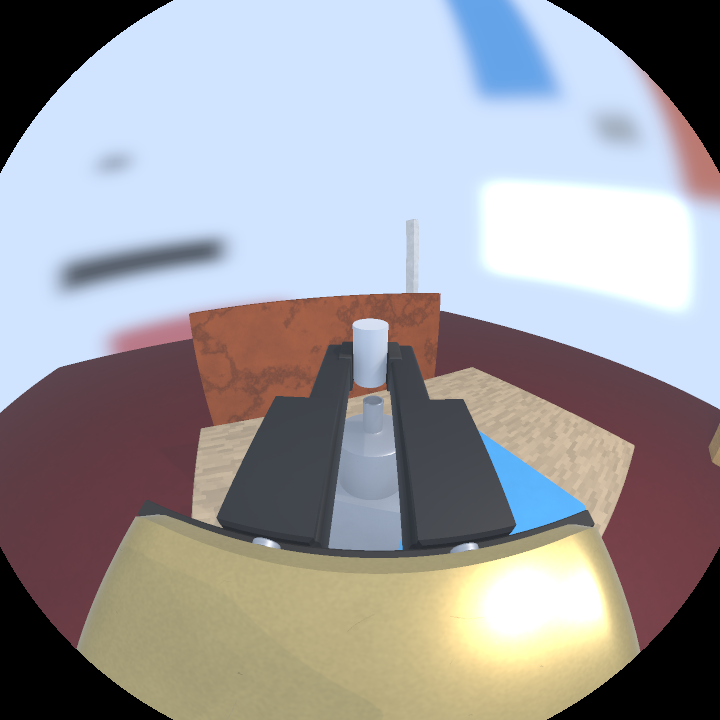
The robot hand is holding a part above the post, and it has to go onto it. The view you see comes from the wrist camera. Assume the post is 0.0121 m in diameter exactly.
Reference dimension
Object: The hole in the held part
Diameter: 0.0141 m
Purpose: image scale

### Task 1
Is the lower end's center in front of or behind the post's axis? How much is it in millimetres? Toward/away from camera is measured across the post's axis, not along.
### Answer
In front, 5 mm
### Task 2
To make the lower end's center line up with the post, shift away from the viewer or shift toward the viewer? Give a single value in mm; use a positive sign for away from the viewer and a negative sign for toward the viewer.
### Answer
+5
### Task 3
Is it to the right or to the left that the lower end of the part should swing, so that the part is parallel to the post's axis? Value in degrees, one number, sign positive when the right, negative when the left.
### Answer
+0.5
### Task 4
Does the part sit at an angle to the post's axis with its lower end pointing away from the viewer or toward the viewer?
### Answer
Away
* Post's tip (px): (373, 400)
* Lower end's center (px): (369, 379)
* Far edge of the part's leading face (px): (370, 371)
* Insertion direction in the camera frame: [0.01, 0.94, 0.34]
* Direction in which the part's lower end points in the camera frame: [0.01, 0.89, 0.46]
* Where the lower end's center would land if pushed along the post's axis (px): (369, 404)
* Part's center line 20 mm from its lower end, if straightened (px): (370, 343)
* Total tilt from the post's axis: 7.4°
